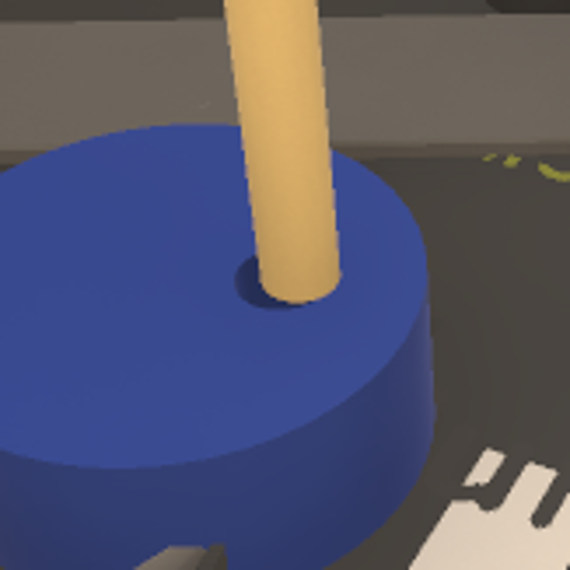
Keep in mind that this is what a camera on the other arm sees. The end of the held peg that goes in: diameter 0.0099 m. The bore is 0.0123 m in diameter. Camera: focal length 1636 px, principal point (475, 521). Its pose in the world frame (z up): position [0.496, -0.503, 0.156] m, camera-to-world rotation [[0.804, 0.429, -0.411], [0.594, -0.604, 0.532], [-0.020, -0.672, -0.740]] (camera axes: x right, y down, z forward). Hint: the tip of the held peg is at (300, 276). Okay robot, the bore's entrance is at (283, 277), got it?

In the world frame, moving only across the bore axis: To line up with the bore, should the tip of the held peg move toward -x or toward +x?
-x
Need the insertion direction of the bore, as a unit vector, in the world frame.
[0.00, 0.00, -1.00]
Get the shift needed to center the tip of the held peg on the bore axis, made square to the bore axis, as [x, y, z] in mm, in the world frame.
[-1.8, -1.3, 0.0]
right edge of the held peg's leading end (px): (340, 272)
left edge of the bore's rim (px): (233, 283)
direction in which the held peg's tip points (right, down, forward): [0.01, 0.67, 0.74]
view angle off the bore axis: 51.2 deg
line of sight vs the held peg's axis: 50.7 deg
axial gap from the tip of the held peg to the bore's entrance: 0.2 mm
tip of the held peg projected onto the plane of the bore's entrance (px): (300, 277)
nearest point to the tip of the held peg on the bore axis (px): (282, 276)
